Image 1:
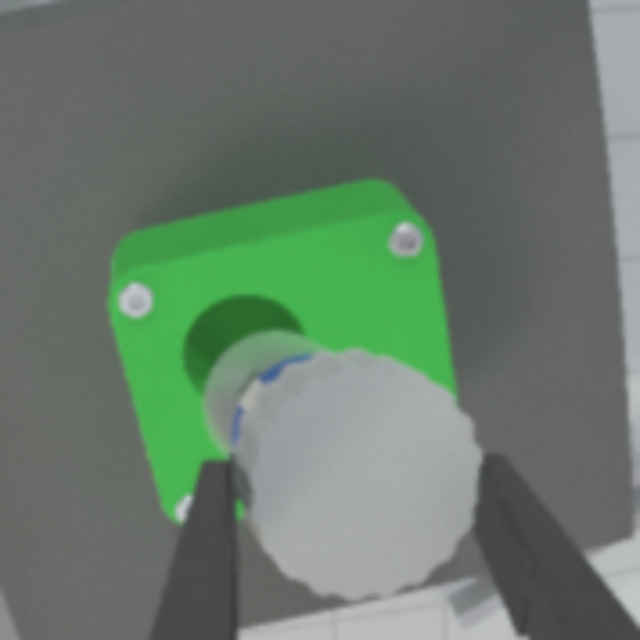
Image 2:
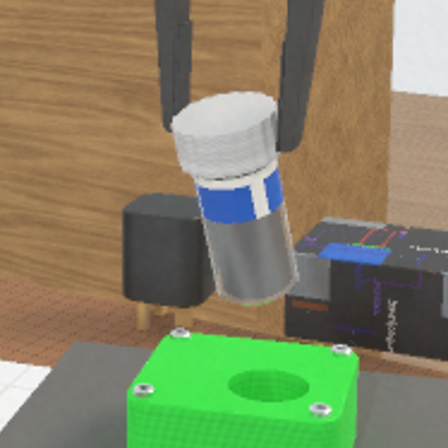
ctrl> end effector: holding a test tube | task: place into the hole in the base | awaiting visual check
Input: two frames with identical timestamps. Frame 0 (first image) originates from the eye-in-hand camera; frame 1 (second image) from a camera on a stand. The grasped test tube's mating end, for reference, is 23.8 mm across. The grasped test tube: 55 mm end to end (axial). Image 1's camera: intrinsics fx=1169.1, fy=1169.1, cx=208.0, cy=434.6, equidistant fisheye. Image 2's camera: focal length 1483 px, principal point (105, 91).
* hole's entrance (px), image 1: (245, 354)
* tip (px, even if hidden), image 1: (273, 401)
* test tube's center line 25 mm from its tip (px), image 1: (310, 433)
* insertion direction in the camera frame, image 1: [-0.05, -0.44, 0.90]
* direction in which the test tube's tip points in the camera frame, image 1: [-0.16, -0.21, 0.96]
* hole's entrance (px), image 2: (268, 385)
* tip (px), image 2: (258, 285)
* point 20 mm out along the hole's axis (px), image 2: (269, 320)
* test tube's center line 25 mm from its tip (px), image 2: (242, 209)
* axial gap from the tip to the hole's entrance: 32 mm
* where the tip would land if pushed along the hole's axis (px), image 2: (256, 389)
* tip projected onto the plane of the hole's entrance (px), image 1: (256, 332)
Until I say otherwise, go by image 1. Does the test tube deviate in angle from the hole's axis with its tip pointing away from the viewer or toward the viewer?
away
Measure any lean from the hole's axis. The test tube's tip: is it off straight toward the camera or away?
Away, by 12°.
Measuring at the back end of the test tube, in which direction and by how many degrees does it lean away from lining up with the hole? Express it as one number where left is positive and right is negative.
-9°
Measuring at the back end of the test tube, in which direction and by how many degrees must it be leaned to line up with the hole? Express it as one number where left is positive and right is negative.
+9°
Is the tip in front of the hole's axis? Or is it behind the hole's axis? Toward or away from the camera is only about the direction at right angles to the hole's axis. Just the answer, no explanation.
in front
